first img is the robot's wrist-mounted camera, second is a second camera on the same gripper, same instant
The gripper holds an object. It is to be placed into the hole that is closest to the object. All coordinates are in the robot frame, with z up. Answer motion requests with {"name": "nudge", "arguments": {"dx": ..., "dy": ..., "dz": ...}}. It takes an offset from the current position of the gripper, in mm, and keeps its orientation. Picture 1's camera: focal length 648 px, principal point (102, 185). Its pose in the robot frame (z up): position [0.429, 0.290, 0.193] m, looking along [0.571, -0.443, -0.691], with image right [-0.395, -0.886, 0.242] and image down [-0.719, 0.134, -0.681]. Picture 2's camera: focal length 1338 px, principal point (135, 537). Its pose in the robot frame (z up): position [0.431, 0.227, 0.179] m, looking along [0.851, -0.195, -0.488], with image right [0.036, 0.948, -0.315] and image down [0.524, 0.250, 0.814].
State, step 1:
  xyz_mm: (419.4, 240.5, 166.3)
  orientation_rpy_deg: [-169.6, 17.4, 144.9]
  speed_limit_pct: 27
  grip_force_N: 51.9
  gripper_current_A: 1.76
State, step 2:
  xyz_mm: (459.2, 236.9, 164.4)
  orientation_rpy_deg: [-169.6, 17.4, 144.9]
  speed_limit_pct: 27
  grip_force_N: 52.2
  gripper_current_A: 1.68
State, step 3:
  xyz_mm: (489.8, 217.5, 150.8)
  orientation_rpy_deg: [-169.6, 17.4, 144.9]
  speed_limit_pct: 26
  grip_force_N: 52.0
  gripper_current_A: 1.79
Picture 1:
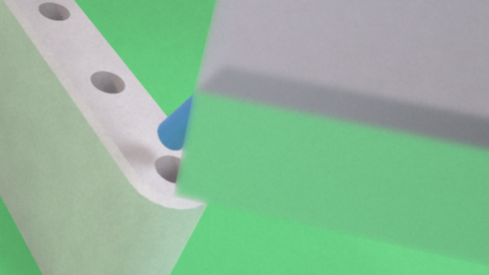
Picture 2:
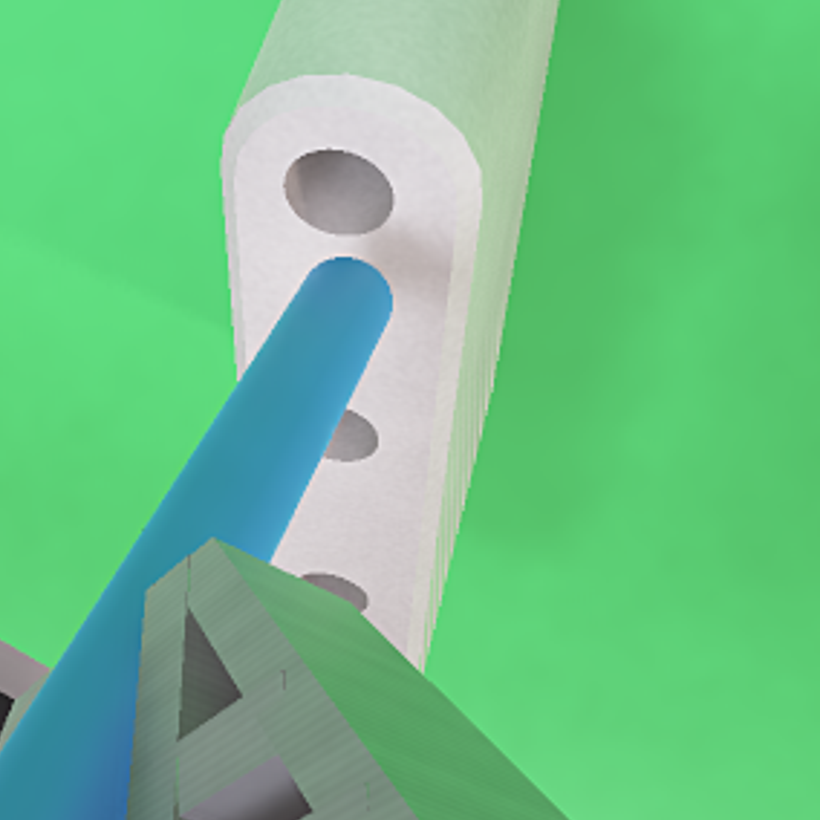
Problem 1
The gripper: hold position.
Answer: {"name": "nudge", "arguments": {"dx": 0.0, "dy": 0.0, "dz": 0.0}}

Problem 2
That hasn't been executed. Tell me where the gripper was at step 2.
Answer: (459.2, 236.9, 164.4)

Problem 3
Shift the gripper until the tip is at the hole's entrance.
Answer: {"name": "nudge", "arguments": {"dx": -1.9, "dy": -2.9, "dz": -7.9}}

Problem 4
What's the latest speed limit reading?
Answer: 26%
